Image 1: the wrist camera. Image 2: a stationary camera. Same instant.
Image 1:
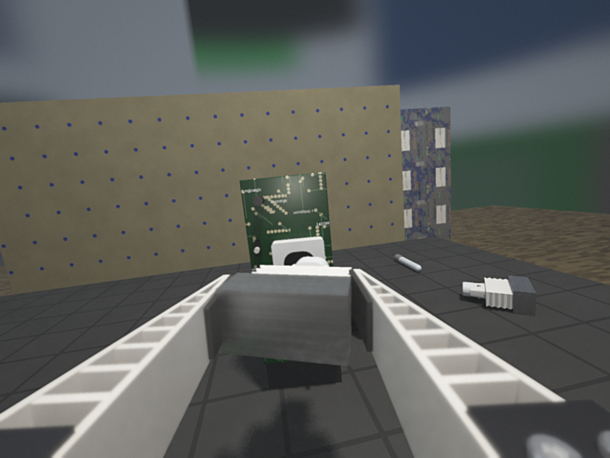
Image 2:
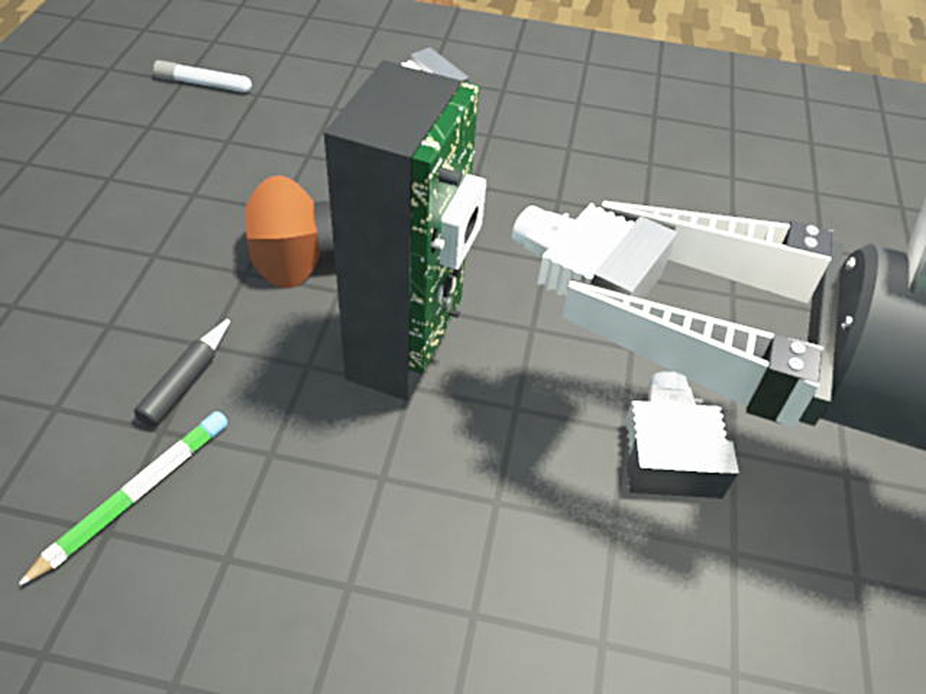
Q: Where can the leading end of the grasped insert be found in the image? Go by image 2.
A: (522, 223)
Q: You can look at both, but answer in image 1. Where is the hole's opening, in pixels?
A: (299, 262)
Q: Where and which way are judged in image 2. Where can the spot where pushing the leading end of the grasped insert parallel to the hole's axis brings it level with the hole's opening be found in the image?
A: (477, 210)
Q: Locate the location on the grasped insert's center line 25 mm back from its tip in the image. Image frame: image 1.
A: (302, 286)
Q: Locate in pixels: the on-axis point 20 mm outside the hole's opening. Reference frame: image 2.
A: (517, 238)
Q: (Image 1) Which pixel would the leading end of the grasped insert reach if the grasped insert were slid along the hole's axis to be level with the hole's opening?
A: (311, 257)
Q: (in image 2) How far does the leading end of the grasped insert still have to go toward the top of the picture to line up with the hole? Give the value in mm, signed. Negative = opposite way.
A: -6.6
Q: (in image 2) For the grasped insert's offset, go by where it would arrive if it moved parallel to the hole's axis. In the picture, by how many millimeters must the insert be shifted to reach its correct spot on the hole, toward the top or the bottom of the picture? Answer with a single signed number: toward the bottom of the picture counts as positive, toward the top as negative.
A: +6.6 mm
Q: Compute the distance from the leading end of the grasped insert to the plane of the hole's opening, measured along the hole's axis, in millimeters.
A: 19.8
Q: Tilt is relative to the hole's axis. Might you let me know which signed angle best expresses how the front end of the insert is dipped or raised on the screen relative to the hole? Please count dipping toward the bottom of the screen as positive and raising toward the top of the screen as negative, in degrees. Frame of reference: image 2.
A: -9°
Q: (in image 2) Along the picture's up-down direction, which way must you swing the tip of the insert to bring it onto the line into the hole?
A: Downward
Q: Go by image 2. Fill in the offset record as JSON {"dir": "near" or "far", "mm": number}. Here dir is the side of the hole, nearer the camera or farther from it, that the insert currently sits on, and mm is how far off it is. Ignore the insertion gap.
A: {"dir": "far", "mm": 3.9}
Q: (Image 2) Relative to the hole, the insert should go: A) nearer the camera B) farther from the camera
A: A
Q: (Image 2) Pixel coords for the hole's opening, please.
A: (471, 224)
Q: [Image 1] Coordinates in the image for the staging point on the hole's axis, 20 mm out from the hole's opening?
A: (299, 273)
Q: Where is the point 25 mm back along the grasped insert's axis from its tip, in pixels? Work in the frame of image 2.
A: (575, 248)
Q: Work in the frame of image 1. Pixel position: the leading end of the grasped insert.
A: (312, 268)
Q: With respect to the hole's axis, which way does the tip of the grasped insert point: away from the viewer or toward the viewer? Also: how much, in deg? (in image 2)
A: 10 degrees away
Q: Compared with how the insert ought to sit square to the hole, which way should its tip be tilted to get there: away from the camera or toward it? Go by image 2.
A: Toward it
